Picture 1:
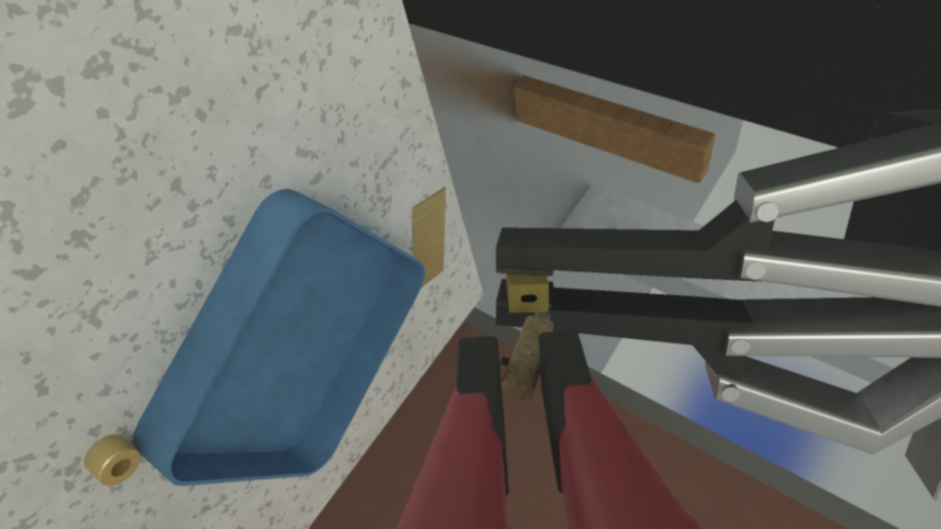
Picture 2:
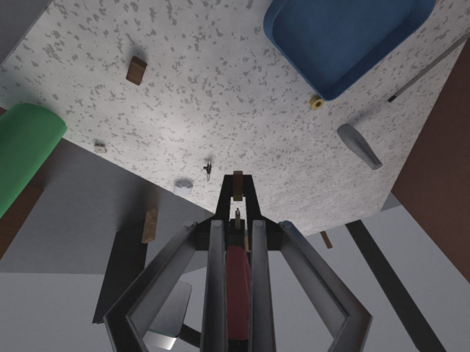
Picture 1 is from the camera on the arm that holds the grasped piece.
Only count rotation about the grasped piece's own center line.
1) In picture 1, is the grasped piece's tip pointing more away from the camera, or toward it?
Away
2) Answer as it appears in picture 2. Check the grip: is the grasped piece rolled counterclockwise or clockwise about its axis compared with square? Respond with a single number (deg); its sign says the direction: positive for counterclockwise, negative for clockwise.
12
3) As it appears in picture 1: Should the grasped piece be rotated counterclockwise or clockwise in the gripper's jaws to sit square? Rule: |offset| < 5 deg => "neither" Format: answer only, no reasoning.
Counterclockwise
